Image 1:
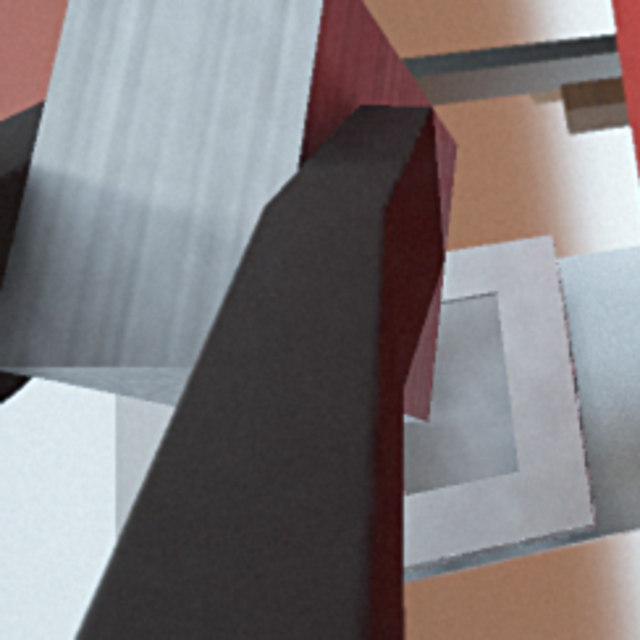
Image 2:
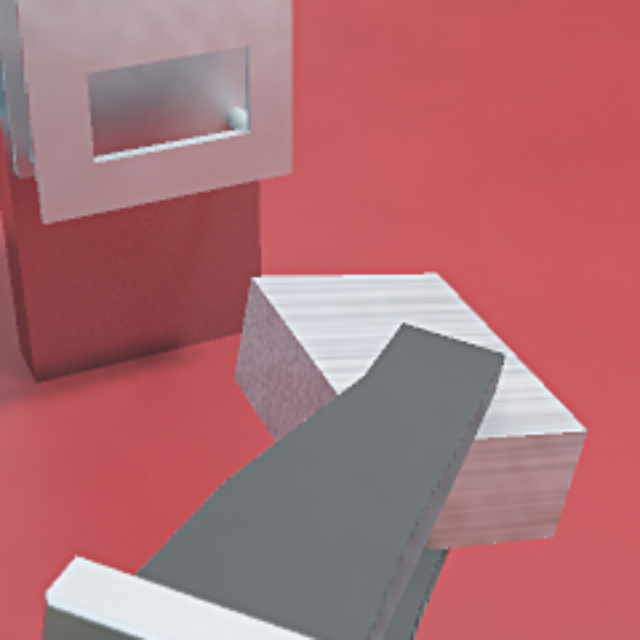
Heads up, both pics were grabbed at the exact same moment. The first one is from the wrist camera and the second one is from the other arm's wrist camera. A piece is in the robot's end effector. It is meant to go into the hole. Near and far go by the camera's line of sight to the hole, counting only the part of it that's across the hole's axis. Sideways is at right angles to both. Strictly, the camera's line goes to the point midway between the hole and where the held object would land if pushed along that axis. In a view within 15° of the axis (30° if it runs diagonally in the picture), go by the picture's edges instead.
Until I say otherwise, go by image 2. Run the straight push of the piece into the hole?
Not yet. Swing the piece's rear end 4.1° away from the camera, pivoting on its leading end. Roll it 11.7° counterclockwise, as seen from its rear end. Shift the piece 2.0 mm right and 1.6 mm toward the camera. Then push it straight in.
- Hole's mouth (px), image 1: [452, 389]
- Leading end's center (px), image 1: [361, 277]
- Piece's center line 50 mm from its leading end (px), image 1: [179, 149]
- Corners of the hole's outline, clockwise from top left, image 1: [388, 310], [496, 291], [518, 471], [405, 495]
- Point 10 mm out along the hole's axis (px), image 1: [444, 381]
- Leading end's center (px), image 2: [336, 325]
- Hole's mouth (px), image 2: [171, 104]
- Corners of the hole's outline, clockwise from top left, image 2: [86, 73], [248, 45], [250, 132], [94, 162]
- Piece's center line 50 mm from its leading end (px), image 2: [465, 487]
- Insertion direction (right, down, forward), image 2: [-0.42, -0.55, 0.72]
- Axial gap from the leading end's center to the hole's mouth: 88.4 mm
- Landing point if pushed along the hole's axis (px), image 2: [168, 114]
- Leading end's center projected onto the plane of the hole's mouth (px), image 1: [465, 391]
